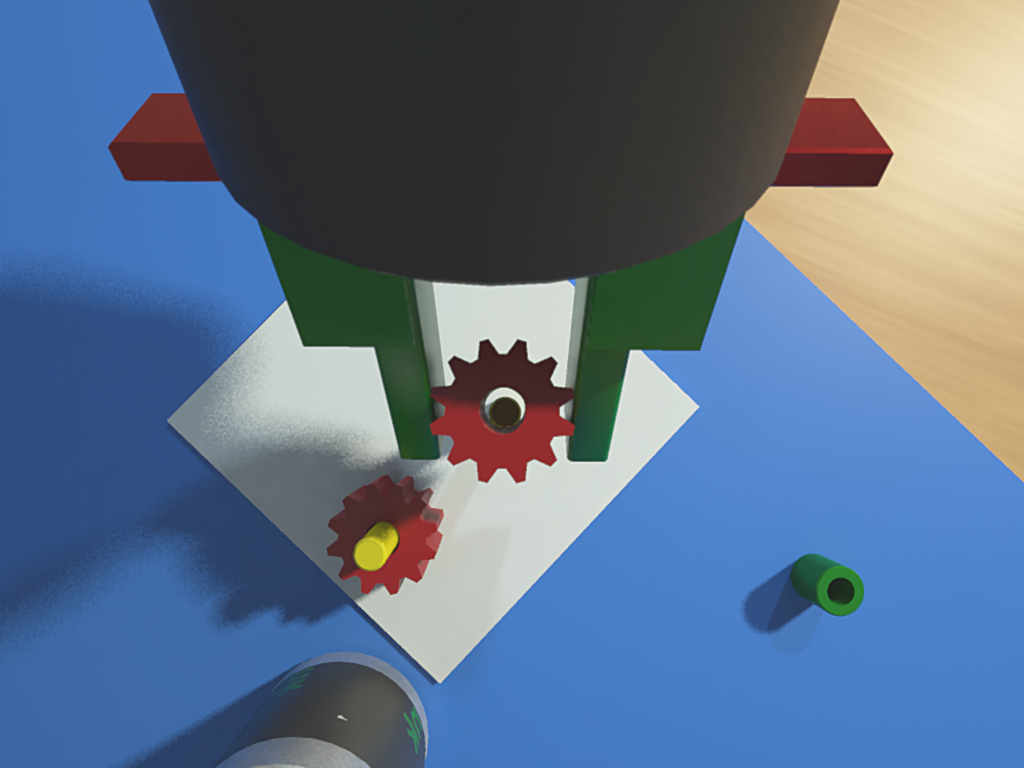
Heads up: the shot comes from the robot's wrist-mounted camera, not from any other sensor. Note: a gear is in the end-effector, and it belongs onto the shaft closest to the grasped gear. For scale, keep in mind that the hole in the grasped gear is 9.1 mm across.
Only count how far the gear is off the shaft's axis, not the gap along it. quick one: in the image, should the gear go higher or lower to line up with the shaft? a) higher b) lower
b
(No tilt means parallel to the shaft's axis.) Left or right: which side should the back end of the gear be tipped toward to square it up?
Right
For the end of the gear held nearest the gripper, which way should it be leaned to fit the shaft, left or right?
right
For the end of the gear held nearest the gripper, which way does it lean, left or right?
left
